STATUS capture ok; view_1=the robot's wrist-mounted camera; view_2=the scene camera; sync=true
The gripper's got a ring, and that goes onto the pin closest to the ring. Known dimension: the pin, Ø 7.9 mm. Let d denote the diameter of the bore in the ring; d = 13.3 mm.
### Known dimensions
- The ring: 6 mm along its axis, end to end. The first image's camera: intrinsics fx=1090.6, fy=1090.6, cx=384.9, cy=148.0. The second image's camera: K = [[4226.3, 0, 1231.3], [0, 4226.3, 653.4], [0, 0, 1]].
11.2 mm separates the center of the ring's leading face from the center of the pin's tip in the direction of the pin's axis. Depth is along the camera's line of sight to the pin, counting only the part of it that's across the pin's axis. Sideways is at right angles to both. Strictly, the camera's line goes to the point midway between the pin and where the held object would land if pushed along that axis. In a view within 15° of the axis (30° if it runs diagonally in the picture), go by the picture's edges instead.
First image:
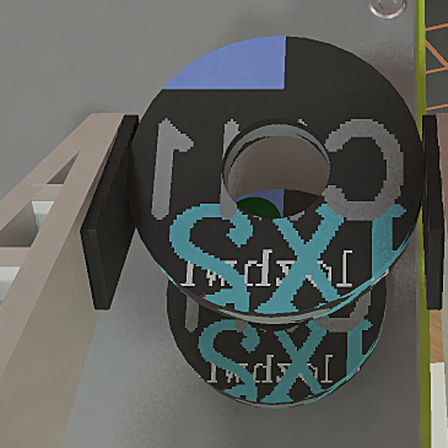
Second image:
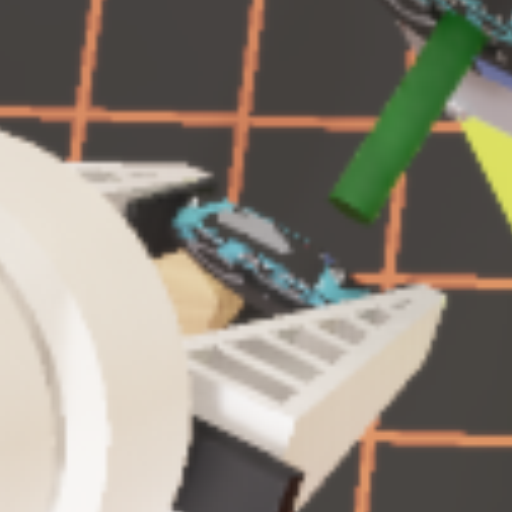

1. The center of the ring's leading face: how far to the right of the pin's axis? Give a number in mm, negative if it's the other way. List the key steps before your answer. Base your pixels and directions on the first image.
Leading end at [279, 183], pin at [252, 223]
Gap along the axis ≈ 11.2 mm
Pushed straight on, it lands at [287, 212]
Its miss has a component of 36.0 px to the right
Scale that way ≈ 7.35 px/mm
Offset = 36.0 / 7.35 = 4.9 mm
Answer: +4.9

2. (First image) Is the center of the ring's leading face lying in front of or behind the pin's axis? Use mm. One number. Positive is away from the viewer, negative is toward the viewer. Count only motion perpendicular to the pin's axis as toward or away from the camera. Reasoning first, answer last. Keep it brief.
The first image: leading end at [279, 183], pin at [252, 223]
The second image: leading end at [290, 261], pin at [349, 211]
Let g be the gap along the axis, d the offset away from the first image's camera, and s the offset to the right in the first image
s ≈ 4.9 mm
In the first image it looks 3.7 mm out along the axis: 0.34 g + 0.94 d - 0.04 s = 3.7
In the second image it looks 11.7 mm out along the axis: 0.97 g + 0.17 d + 0.15 s = 11.7
Solving: g = 11.3 mm, d = 0.1 mm
Answer: +0.1

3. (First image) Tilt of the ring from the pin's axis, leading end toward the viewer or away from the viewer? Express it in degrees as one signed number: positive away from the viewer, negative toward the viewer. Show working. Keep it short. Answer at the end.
If it were straight, the ring would be seen about 22° from end-on
It's seen about 21° from end-on
Its tail end leans 22 - 21 = 1° toward the viewer, so its leading end points away from the viewer
Answer: +1
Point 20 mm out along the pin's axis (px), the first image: [234, 170]
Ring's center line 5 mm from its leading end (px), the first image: [276, 169]
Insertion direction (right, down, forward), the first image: [0.00, 0.39, 0.92]
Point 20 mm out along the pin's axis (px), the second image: [283, 316]
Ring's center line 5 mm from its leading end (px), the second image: [273, 287]
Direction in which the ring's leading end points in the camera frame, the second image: [0.47, -0.85, 0.25]
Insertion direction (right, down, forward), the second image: [0.47, -0.85, 0.24]
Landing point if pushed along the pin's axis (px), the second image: [327, 202]
